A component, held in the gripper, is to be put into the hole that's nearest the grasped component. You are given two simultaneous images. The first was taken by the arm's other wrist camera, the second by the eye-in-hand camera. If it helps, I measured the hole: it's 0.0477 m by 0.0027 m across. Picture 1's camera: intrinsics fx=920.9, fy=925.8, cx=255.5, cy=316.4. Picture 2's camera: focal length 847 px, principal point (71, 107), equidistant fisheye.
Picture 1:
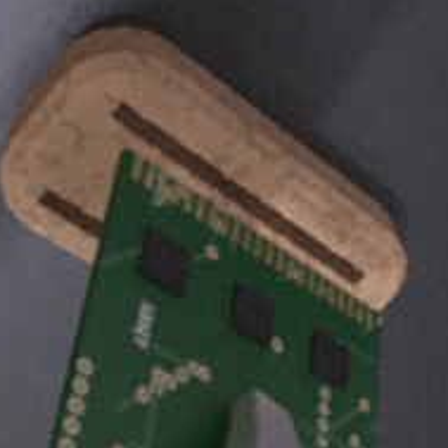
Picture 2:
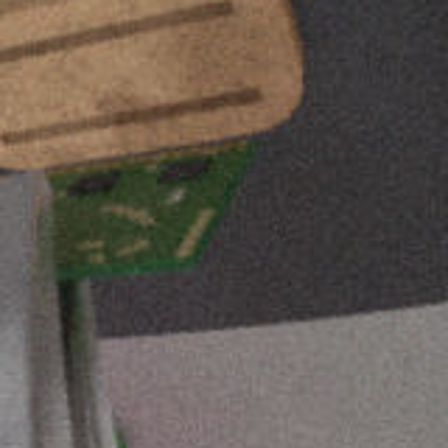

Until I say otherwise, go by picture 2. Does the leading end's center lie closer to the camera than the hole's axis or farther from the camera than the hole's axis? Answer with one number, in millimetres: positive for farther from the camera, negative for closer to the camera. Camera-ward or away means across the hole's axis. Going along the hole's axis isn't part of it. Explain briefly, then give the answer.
Picture 2: leading end at (116, 164), hole at (123, 119)
Picture 1: leading end at (263, 239), hole at (249, 202)
Let g be the gap along the axis, d the offset away from picture 2's camera, and s the offset to the right in picture 2
s ≈ 0.9 mm
In picture 2 it looks 7.2 mm out along the axis: 0.62 g + 0.79 d = 7.2
In picture 1 it looks 0.7 mm across the axis (right is positive): 1.0 d - 0.09 s = 0.7
Solving: g = 10.6 mm, d = 0.8 mm
Answer: 0.8
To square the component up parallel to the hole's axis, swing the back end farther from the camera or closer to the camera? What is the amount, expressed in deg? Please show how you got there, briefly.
Leading end at (116, 164)
20 mm back along its center line: (72, 209)
If it were straight, that would be at (90, 251)
The difference has a component of 28.6 px closer to the camera
At about 4.84 px/mm, that's 28.6 / 4.84 = 5.9 mm
Its back end leans asin(5.9 / 20) = 17° that way, so its leading end points farther from the camera
Answer: farther, 17°
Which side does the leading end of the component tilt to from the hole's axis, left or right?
right
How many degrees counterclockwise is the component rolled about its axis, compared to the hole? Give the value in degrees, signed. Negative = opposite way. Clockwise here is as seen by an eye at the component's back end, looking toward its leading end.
0
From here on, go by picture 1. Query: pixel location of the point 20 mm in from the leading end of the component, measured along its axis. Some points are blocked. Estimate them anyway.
(247, 368)
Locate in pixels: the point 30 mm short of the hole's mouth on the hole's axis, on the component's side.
(281, 341)
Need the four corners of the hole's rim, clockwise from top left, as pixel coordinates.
(121, 102), (366, 275), (354, 286), (109, 116)
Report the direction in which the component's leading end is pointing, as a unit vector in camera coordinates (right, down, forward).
[0.10, -0.84, 0.54]
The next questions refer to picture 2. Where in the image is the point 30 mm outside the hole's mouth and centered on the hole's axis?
(86, 243)
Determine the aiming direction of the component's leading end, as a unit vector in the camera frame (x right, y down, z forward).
[0.36, -0.26, 0.90]
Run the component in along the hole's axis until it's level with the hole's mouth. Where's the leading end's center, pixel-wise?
(127, 124)
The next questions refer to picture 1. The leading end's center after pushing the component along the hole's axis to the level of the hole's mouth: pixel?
(252, 196)
